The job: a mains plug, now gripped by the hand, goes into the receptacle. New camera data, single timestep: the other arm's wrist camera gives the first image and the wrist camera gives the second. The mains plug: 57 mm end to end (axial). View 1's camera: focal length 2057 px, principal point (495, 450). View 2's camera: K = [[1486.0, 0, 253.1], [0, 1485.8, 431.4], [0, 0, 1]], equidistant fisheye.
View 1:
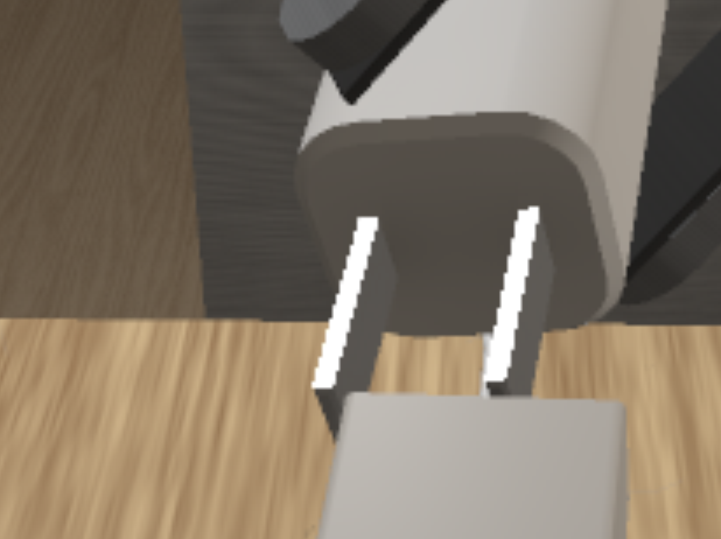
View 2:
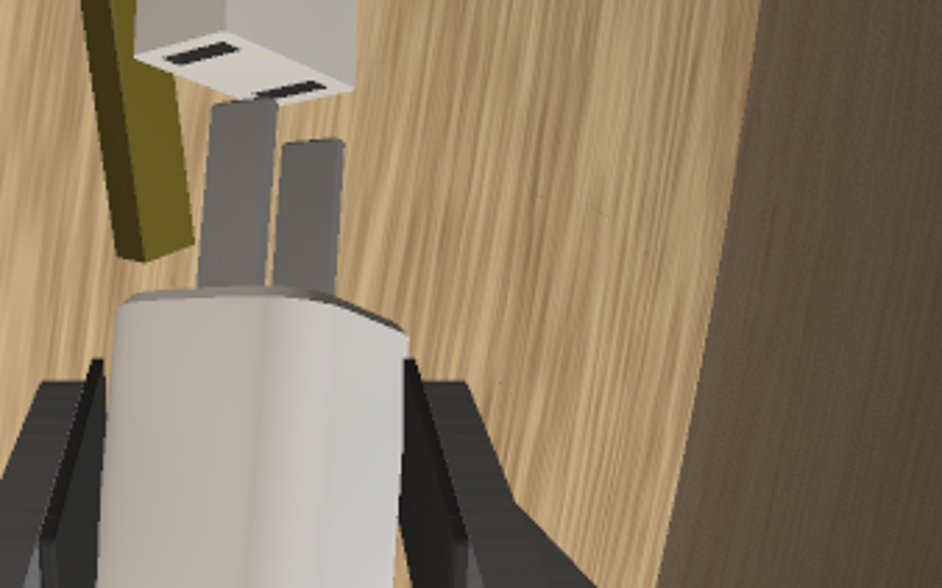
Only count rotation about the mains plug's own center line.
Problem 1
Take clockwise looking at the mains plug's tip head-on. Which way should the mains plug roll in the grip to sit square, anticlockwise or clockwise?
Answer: anticlockwise
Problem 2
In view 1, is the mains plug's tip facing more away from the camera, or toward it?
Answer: toward
